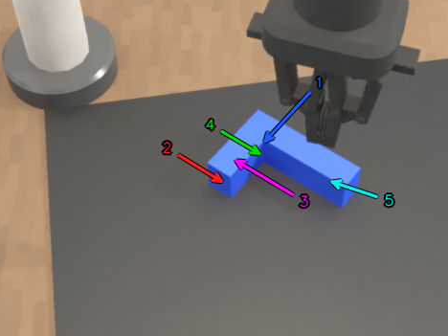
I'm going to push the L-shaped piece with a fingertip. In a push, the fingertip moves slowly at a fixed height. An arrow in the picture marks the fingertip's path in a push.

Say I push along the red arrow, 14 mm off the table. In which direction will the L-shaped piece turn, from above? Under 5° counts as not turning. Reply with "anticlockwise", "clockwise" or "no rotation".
anticlockwise
